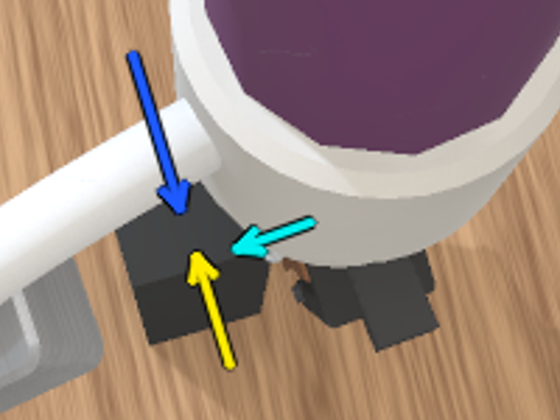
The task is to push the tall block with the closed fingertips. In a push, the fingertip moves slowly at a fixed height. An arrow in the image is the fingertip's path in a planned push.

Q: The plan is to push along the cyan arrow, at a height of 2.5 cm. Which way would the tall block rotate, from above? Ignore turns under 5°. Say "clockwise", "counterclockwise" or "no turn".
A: no turn
